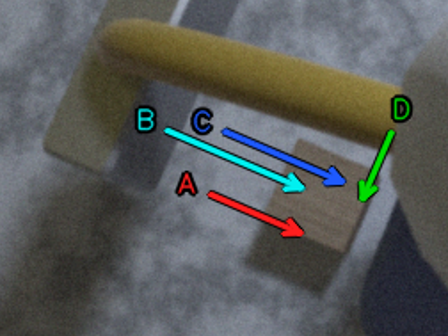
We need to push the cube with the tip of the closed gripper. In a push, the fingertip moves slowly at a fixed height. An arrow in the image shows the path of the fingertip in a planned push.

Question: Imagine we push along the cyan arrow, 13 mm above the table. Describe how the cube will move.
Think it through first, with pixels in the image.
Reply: The push goes from (167, 130) to (301, 187).
In the image, it goes mostly right.
The center of mass is at (323, 198).
The push's line passes through the center of mass.
Pushing right, through the center of mass, slides it with almost no turn.
Answer: It slides along with almost no turn.
